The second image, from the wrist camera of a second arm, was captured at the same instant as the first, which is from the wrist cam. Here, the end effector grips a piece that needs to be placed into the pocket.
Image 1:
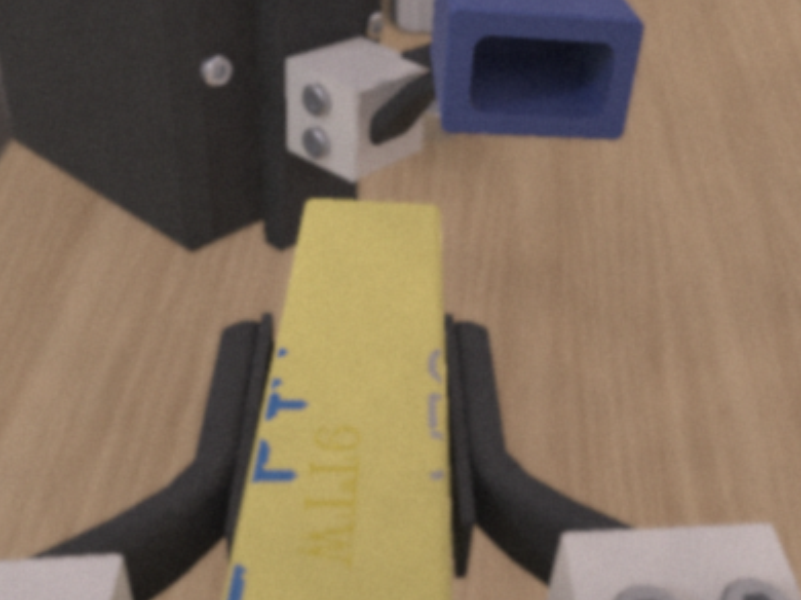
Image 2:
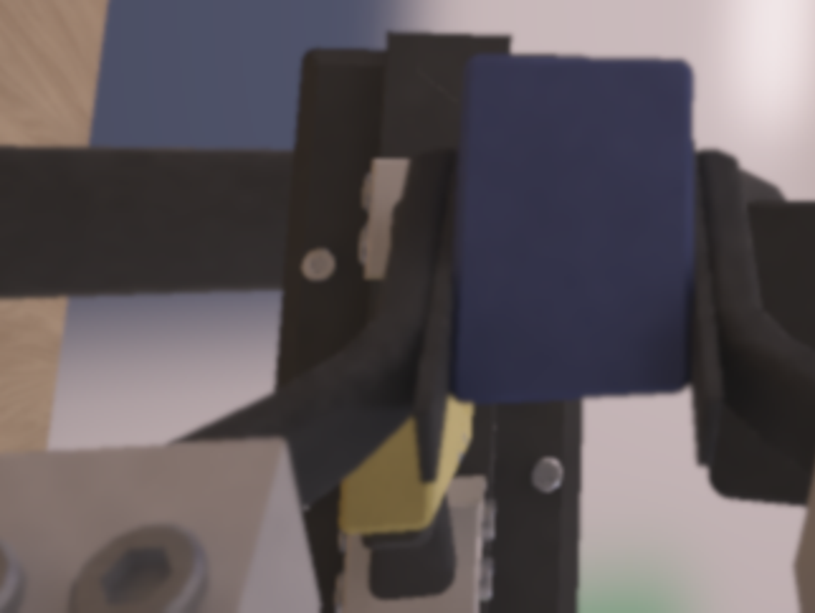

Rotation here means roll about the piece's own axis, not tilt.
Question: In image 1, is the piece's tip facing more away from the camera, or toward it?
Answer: Away

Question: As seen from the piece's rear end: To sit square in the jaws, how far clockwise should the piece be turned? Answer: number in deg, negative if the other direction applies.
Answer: 0
